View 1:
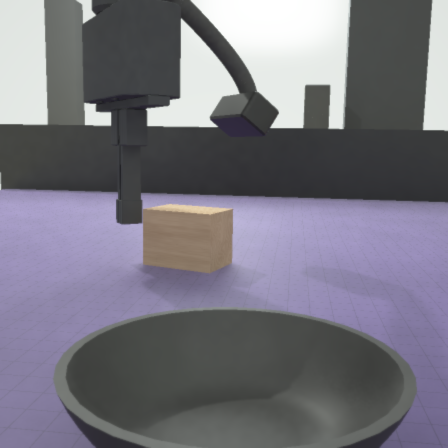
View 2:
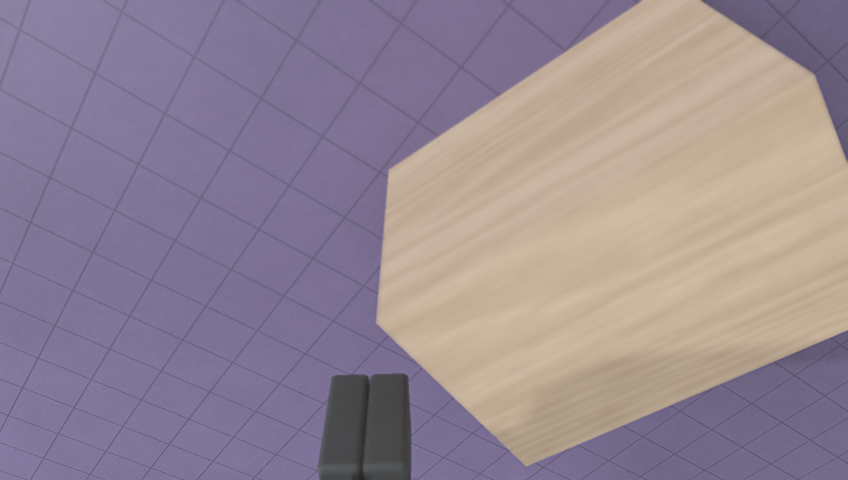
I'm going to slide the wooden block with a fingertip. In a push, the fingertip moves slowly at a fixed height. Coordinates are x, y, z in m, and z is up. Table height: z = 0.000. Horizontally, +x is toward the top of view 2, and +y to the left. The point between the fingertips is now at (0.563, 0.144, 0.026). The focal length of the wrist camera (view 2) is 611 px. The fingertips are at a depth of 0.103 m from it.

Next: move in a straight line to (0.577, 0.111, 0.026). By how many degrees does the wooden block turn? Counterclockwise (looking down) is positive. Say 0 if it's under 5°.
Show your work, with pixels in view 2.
The push goes from (373, 406) to (585, 344).
In view 2, it goes mostly right.
The center of mass is at (598, 226). Projected to the push's height, it's at (609, 252).
The push's line passes below the center of mass.
Pushing right, below the center of mass, turns it counterclockwise.
Answer: 24
